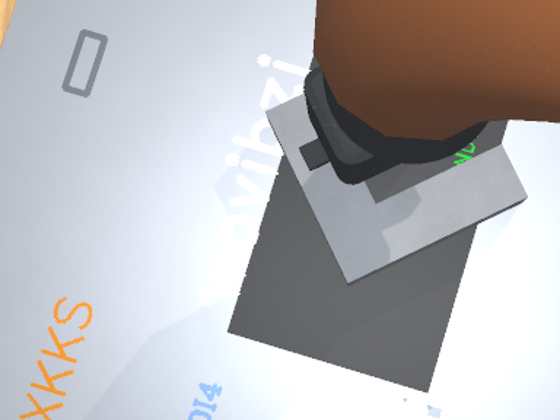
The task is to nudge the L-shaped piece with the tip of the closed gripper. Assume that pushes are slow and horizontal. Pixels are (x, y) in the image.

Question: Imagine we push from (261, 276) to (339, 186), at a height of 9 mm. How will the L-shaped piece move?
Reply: It slides, and turns clockwise by about 10° (seen from above).
